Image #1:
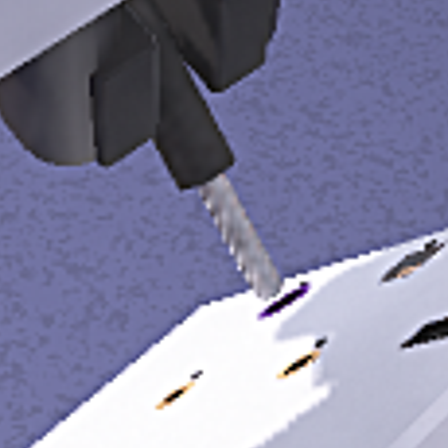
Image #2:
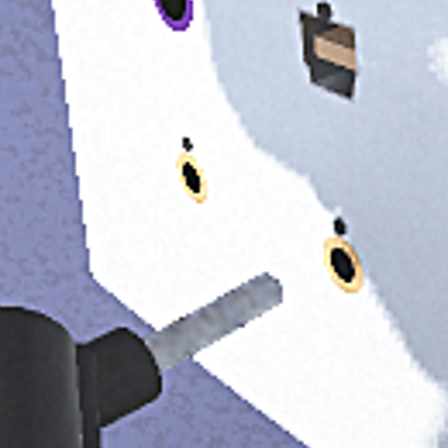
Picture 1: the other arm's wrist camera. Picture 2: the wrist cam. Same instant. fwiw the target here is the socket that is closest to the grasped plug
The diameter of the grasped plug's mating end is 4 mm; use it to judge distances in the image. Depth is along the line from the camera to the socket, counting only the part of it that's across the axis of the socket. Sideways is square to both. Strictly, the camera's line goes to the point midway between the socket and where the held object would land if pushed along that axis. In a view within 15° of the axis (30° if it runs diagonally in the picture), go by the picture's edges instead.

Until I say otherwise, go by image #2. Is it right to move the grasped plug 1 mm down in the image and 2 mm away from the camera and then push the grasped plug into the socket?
No. Tilt the grasped plug's back end 4.3 degrees up in the image and 5.8 degrees away from the camera, pivoting on its tip. Then make that move, and slide it straight in.
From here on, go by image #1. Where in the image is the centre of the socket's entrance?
(298, 365)
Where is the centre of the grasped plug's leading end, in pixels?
(272, 295)
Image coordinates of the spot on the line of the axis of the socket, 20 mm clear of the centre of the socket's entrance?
(214, 236)
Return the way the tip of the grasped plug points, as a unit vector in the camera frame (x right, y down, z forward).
[0.44, 0.84, 0.33]
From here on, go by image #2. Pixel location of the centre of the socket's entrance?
(342, 264)
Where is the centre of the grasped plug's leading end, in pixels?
(274, 286)
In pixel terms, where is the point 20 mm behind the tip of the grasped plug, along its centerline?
(118, 373)
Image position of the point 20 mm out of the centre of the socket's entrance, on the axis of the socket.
(185, 339)
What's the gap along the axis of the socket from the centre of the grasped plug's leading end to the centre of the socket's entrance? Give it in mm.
9 mm
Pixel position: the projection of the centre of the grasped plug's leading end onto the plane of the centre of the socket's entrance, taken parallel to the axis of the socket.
(346, 251)
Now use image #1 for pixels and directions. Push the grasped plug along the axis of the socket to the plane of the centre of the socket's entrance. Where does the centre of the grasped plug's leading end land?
(311, 355)
